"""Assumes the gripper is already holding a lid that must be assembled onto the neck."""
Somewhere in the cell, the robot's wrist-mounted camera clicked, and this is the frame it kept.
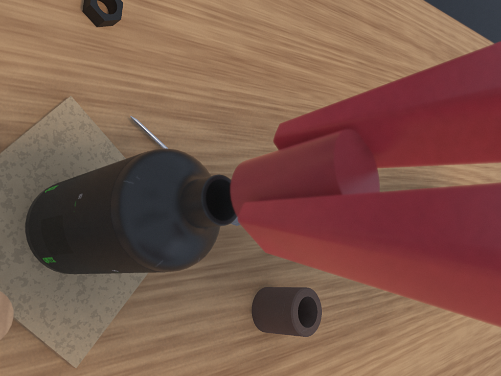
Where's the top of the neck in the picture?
(222, 199)
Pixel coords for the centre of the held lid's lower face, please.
(255, 196)
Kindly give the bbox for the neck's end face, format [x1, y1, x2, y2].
[201, 174, 241, 225]
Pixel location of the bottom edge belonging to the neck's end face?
(226, 225)
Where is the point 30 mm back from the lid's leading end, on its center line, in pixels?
(352, 173)
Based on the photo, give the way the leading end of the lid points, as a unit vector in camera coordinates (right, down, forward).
[-0.74, 0.19, 0.64]
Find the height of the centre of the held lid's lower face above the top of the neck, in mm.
10.7 mm
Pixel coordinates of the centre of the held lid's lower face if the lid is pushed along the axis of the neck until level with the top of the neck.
(229, 201)
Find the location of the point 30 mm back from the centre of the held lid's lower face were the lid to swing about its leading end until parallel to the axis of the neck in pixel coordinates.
(347, 180)
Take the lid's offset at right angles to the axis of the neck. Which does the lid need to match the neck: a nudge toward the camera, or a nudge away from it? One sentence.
It needs a nudge toward the camera.
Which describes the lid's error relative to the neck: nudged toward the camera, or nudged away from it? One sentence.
It's nudged away from the camera.
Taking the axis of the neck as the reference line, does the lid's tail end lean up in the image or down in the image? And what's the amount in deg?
up, 2.6 degrees
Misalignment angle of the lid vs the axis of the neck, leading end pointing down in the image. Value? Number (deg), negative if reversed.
2.6
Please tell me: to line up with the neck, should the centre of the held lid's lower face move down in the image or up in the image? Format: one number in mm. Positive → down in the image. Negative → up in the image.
-0.8
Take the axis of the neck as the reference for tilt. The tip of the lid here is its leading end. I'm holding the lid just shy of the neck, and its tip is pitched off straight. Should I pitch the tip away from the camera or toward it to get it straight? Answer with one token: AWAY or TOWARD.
AWAY
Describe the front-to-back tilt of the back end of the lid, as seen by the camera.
Leaning away from the camera
